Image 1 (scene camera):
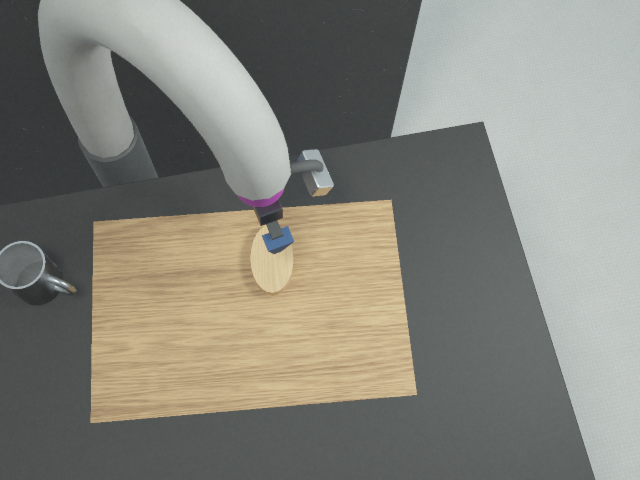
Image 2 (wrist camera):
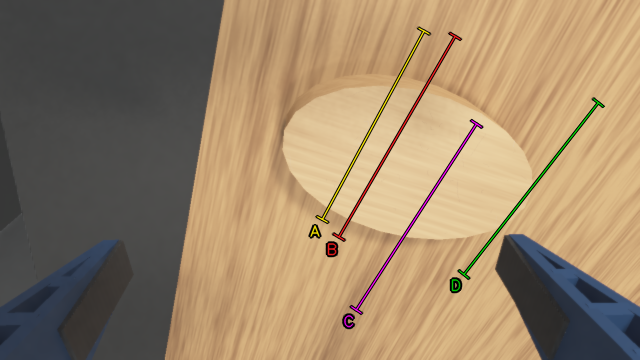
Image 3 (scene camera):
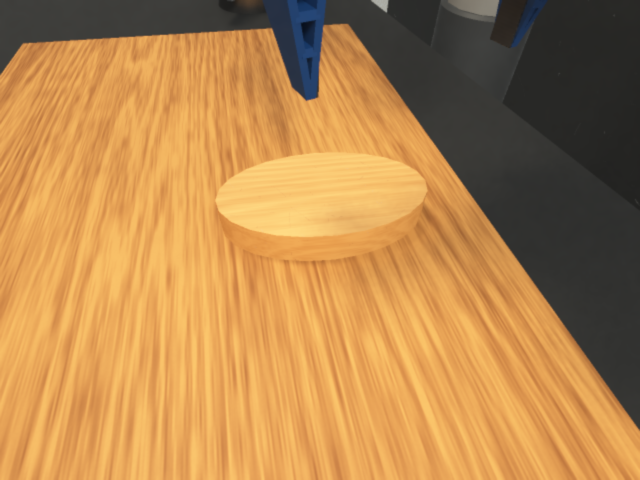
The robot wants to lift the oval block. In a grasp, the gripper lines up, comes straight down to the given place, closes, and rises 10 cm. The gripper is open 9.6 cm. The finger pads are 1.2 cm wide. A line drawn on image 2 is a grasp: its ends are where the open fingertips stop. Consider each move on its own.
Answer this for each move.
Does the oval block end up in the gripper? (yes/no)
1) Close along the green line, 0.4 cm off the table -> no
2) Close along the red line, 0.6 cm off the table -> yes
